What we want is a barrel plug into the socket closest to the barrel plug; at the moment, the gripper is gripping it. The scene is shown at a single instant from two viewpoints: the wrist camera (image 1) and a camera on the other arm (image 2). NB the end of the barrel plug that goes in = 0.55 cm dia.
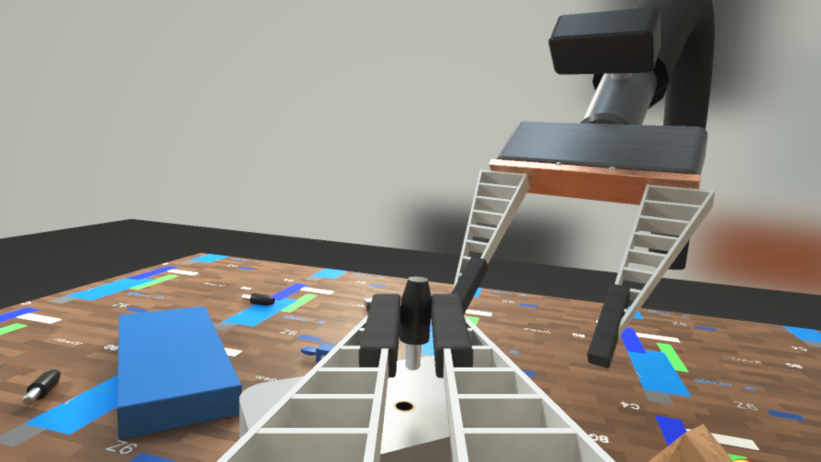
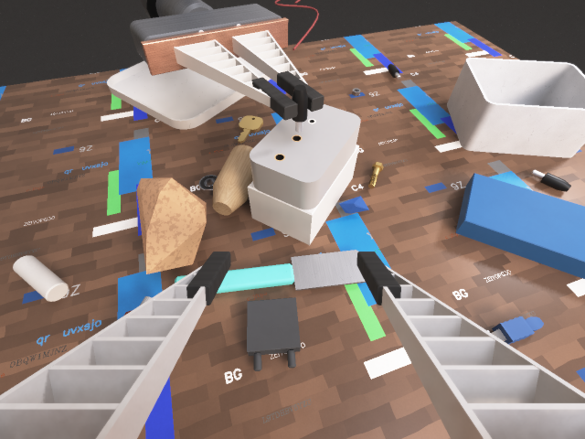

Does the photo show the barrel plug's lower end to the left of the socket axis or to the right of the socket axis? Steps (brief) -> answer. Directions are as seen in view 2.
Tip at (299, 130), socket at (296, 138)
Gap along the axis ≈ 11.3 mm
Pushed straight in, it lands at (298, 143)
Its miss has a component of 2.2 px right
Scale that way ≈ 1.34 px/mm
Offset = 2.2 / 1.34 = 1.6 mm
Answer: right
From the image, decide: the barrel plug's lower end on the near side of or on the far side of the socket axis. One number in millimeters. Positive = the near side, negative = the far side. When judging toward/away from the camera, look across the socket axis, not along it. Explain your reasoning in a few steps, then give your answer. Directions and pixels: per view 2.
View 2: tip at (299, 130), socket at (296, 138)
View 1: tip at (412, 368), socket at (404, 406)
Let g be the gap along the axis, d the offset away from view 2's camera, and s the offset to the right in view 2
s ≈ 1.7 mm
In view 2 it looks 5.1 mm out along the axis: 0.79 g + 0.61 d = 5.1
In view 1 it looks 12.9 mm out along the axis: 0.87 g - 0.4 d + 0.27 s = 12.9
Solving: g = 11.4 mm, d = -6.4 mm
Answer: 6.4
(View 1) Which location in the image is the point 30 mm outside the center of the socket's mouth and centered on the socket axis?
(409, 324)
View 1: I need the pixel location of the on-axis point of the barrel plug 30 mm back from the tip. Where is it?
(417, 287)
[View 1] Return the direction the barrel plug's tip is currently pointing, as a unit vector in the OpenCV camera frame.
[-0.06, 0.98, 0.17]
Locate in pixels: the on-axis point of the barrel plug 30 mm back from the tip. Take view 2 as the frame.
(300, 91)
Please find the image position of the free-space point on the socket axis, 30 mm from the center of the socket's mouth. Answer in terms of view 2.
(297, 102)
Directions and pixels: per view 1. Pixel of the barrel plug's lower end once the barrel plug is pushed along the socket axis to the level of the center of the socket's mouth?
(410, 397)
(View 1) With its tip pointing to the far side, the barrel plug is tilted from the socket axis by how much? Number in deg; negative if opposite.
0
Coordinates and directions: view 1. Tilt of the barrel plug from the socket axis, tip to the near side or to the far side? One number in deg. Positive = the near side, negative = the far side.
0
